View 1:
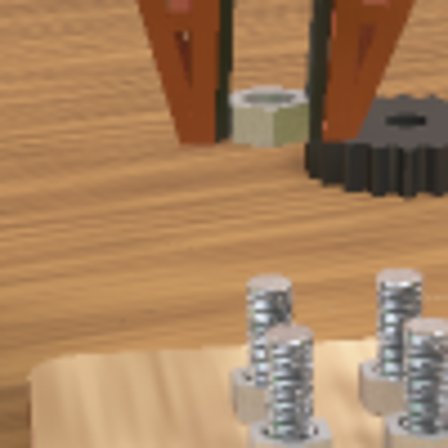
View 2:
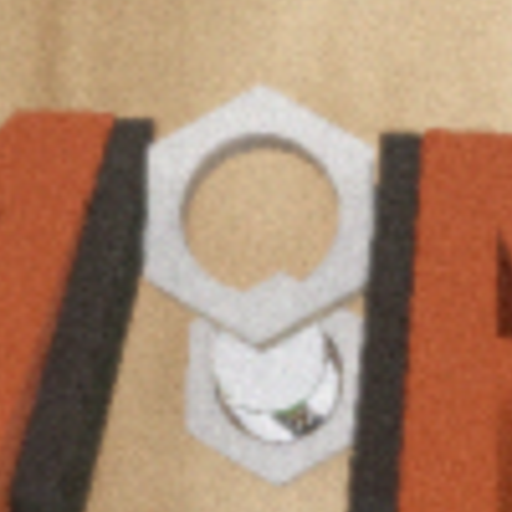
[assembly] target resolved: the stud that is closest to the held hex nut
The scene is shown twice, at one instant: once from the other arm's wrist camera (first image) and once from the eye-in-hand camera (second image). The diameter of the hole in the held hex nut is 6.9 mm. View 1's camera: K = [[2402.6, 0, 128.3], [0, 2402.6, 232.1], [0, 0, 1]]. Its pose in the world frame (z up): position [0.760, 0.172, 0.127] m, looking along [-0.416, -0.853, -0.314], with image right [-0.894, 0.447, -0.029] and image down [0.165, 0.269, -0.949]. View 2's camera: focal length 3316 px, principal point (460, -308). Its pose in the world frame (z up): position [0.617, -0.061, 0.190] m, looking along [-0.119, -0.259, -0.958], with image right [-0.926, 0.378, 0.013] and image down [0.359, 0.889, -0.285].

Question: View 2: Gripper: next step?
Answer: Move the held hex nut 0.5 mm left and 3.9 mm down in the image. Then slide it straight on.
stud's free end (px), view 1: (269, 282)
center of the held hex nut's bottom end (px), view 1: (268, 137)
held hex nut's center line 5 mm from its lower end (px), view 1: (267, 98)
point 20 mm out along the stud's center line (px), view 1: (267, 130)
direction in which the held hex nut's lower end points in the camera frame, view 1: [0.03, 0.95, 0.32]
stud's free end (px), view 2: (268, 355)
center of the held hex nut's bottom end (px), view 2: (265, 228)
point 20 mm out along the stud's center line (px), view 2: (249, 312)
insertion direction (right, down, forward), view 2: [-0.01, 0.28, 0.96]
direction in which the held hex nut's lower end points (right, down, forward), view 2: [-0.01, 0.28, 0.96]
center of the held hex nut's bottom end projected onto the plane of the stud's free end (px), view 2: (280, 275)
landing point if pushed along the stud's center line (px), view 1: (269, 272)
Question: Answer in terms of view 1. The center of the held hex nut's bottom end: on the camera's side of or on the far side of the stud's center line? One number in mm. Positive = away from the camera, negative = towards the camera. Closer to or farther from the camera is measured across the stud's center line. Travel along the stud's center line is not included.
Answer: 3.9
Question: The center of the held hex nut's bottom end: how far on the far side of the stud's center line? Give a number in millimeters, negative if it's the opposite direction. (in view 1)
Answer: 3.9
